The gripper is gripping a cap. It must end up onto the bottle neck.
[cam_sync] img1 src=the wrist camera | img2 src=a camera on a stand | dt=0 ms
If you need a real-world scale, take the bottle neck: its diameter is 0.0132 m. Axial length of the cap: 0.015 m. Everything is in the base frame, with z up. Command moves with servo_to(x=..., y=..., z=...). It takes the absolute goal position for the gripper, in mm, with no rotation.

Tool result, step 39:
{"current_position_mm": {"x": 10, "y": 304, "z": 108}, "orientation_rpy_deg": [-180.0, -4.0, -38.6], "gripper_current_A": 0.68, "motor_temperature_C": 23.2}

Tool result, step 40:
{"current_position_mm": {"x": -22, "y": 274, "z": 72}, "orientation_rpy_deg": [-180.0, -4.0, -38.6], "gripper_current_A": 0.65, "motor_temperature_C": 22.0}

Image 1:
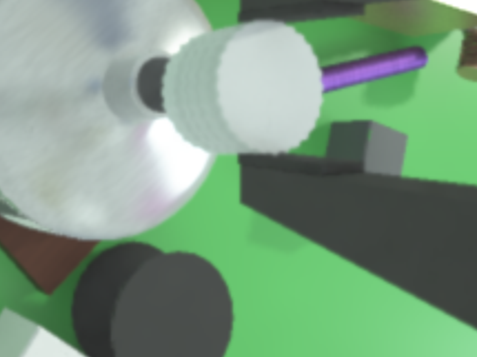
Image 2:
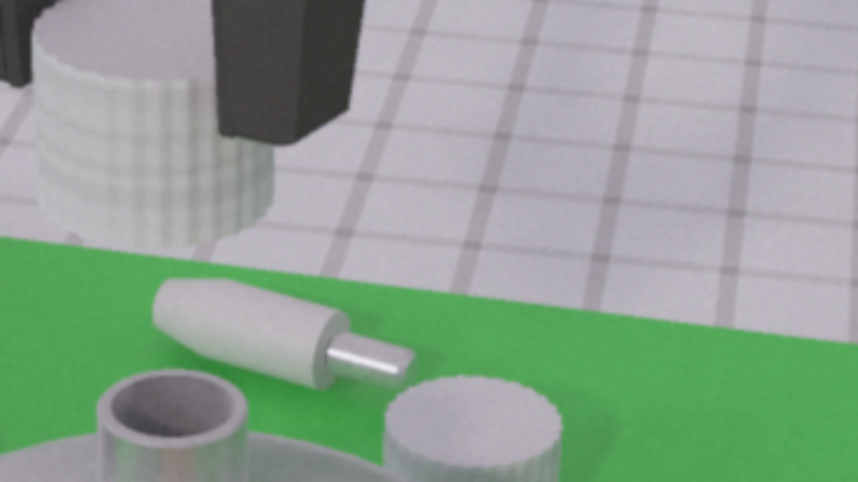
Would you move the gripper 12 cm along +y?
servo_to(x=-22, y=394, z=72)

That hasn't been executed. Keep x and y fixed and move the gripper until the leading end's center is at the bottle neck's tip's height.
servo_to(x=-22, y=274, z=53)
